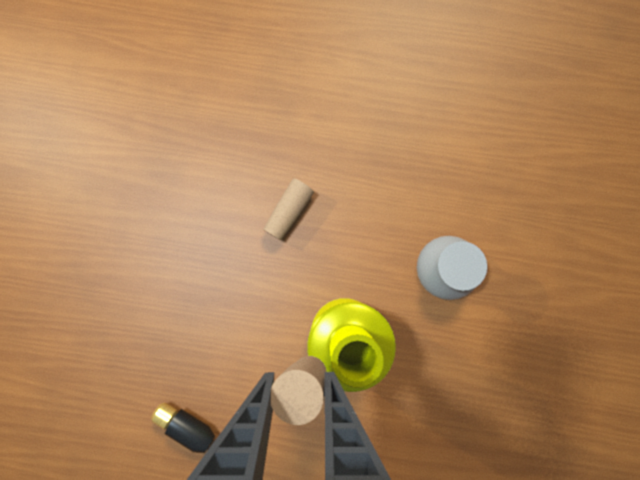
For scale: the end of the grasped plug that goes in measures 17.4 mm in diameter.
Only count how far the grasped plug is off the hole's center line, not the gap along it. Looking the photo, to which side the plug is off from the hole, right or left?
Left

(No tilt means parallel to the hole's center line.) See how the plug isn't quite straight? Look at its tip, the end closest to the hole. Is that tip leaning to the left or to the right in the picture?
Right

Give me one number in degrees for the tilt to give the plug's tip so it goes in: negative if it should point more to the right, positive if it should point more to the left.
+4.3°

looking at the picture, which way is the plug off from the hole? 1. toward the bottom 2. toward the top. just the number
1

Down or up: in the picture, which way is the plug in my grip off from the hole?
down

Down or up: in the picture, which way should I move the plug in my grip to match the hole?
up
